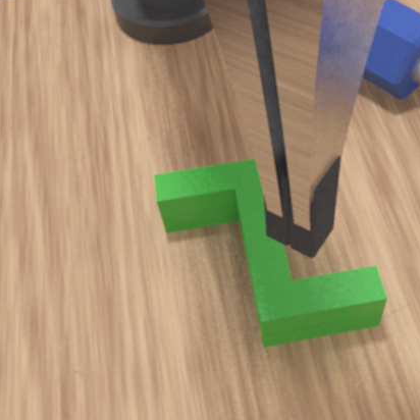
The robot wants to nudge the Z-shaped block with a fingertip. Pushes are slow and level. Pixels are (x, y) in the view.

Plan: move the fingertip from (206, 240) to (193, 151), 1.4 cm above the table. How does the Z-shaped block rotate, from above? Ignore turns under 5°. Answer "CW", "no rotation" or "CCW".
CW
